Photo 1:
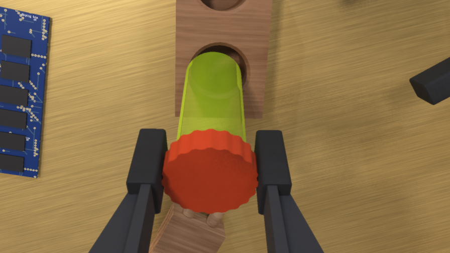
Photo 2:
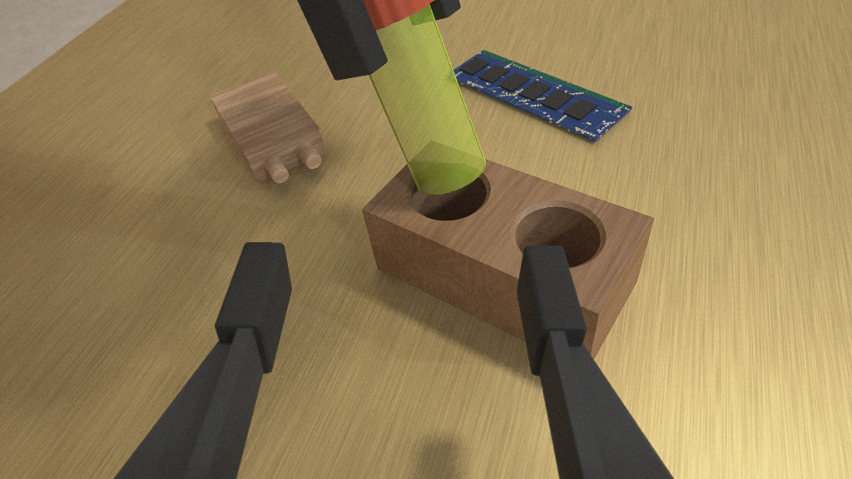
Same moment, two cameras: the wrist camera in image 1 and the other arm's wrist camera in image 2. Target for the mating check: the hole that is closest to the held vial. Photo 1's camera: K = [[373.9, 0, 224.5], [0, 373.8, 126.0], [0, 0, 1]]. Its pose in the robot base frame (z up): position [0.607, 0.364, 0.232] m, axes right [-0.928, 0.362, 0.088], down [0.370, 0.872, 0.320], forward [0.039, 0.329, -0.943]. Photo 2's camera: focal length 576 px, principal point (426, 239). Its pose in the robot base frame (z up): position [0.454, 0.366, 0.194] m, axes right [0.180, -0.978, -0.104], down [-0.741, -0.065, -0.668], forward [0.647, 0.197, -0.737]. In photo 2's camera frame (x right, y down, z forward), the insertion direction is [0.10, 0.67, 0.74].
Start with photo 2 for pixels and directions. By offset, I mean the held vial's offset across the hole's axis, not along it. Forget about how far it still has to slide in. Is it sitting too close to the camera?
No
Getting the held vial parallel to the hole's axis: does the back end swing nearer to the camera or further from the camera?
nearer
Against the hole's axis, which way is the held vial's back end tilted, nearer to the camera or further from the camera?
further
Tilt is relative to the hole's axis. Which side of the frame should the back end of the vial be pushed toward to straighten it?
Right
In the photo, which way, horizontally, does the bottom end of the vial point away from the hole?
Right
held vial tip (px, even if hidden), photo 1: (213, 75)
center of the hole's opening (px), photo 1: (219, 74)
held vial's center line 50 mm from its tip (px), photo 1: (211, 145)
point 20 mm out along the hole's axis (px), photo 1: (222, 82)
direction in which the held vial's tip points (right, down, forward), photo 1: [-0.01, -0.64, 0.77]
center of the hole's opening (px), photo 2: (448, 190)
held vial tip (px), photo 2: (452, 176)
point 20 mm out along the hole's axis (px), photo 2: (443, 148)
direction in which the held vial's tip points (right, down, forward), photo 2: [0.36, 0.79, 0.50]
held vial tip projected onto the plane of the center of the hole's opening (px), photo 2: (453, 185)
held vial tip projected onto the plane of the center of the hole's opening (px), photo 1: (213, 73)
